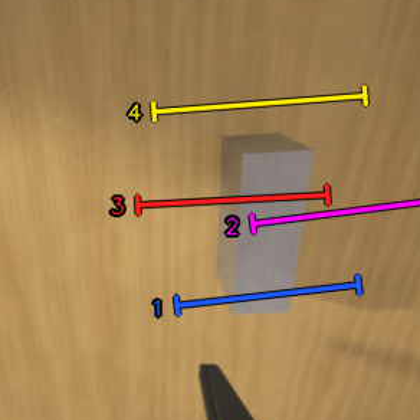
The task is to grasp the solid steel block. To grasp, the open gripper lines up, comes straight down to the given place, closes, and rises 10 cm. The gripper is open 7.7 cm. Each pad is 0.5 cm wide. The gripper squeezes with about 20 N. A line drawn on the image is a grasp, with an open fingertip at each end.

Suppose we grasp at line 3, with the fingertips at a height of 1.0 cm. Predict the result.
It's held firmly, and lifts cleanly.
